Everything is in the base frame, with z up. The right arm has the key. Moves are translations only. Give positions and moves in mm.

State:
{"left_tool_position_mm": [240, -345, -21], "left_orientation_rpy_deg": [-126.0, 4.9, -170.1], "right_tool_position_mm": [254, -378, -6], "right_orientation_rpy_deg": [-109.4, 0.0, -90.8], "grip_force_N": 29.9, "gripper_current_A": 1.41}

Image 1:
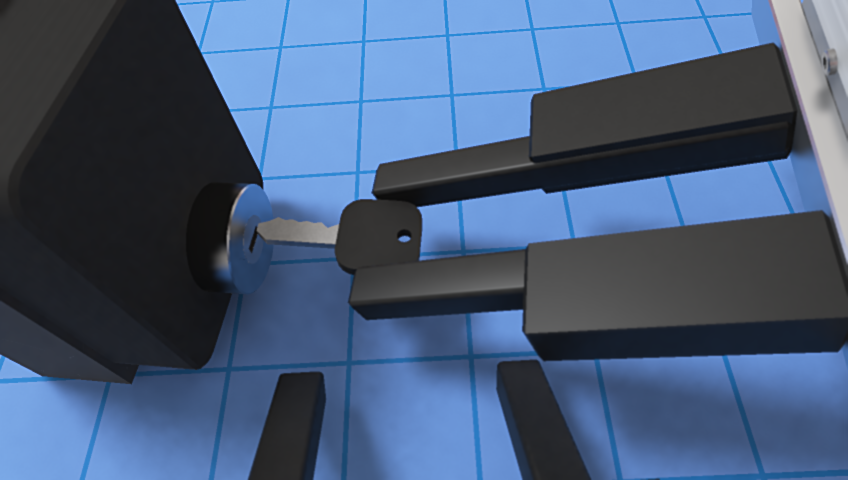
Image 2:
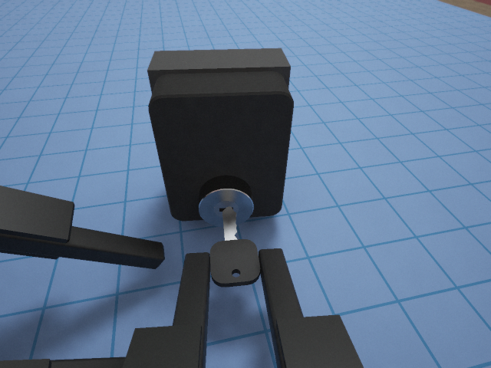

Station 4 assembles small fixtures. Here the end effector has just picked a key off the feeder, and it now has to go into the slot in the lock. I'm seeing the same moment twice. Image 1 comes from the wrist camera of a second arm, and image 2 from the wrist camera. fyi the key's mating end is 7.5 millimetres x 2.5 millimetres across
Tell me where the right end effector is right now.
[254, -378, -6]
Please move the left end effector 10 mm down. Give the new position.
[240, -345, -31]
